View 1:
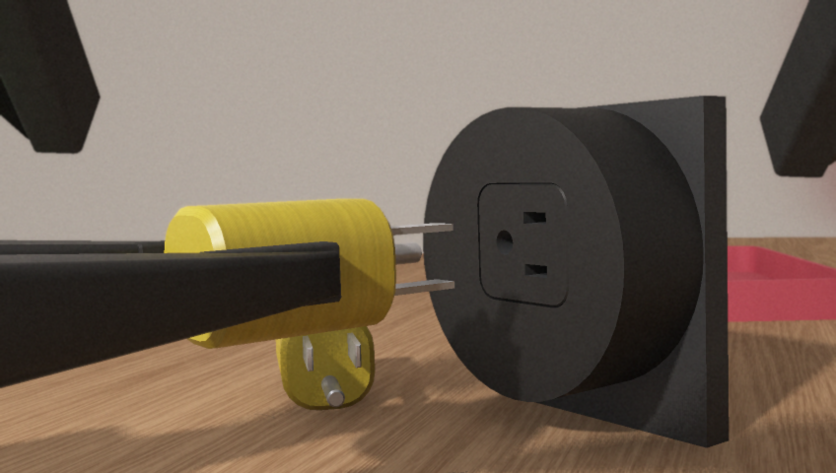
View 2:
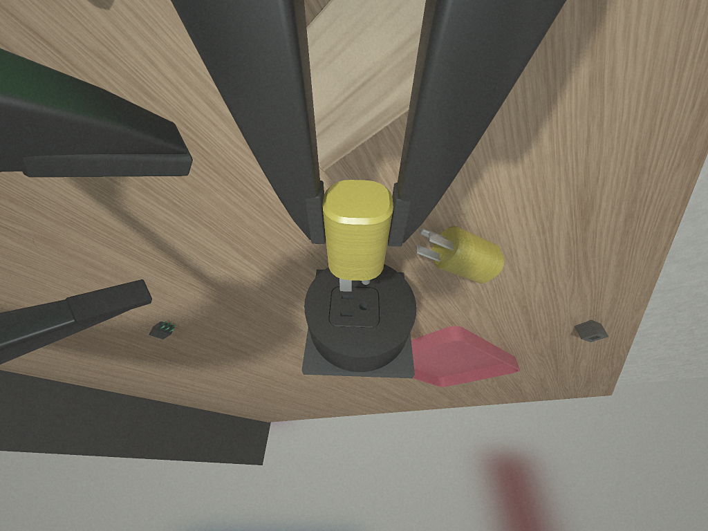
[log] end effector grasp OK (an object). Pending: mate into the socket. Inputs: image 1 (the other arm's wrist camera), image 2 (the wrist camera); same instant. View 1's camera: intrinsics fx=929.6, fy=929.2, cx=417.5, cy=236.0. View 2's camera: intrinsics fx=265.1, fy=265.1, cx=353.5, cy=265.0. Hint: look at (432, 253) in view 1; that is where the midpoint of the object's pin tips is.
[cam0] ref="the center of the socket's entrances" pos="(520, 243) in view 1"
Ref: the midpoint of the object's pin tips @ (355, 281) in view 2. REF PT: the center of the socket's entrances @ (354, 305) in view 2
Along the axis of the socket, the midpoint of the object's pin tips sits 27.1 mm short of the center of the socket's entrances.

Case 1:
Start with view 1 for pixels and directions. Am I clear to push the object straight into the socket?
Yes. It's lined up and straight, so slide it straight in.

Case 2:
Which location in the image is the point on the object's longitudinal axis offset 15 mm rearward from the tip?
(377, 259)

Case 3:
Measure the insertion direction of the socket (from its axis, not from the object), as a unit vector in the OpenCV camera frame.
[0.80, -0.07, 0.59]

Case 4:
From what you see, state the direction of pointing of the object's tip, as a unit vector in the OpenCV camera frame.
[0.80, -0.07, 0.59]

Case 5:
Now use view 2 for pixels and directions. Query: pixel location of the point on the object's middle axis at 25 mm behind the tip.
(356, 252)

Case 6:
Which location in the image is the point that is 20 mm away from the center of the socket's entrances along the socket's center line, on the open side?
(355, 288)

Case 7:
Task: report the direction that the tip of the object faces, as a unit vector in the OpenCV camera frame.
[-0.01, 0.61, 0.79]

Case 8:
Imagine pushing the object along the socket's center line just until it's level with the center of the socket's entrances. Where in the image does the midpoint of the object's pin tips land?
(354, 305)

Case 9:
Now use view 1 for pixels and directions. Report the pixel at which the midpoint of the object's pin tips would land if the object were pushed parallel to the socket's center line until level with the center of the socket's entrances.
(520, 244)
